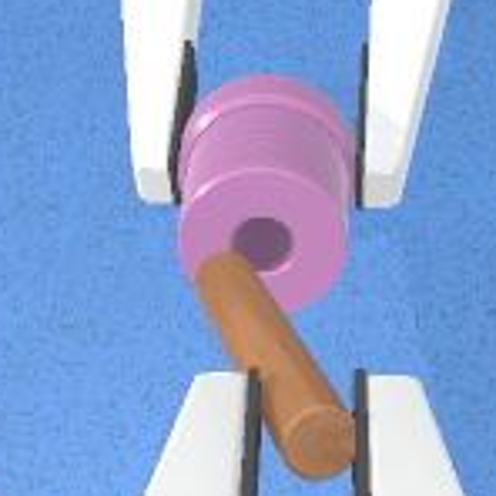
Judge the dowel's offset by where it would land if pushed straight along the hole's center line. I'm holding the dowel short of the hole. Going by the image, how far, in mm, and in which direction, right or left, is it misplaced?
4.7 mm, left

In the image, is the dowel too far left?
Yes

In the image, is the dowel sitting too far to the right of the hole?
No

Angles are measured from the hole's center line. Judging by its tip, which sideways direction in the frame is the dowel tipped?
Left

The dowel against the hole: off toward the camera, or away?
away

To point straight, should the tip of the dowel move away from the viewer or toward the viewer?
toward

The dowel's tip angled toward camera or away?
away

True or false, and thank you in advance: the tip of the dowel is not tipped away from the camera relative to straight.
False
